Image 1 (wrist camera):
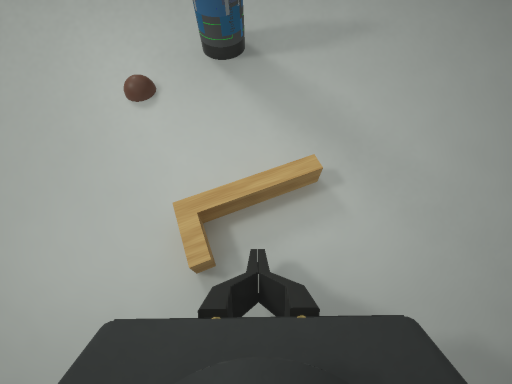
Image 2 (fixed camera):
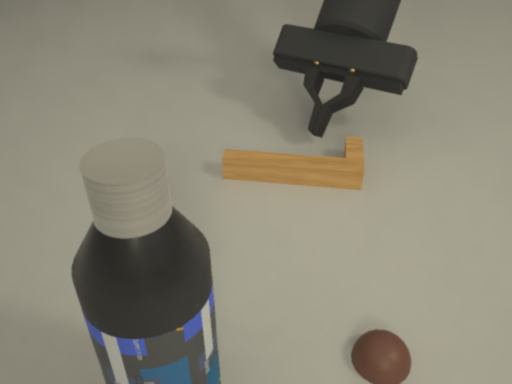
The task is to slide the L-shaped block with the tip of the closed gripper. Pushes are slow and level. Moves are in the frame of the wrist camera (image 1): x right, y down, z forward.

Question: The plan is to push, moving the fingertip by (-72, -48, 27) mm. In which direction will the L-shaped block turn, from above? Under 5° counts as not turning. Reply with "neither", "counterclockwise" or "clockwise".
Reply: clockwise
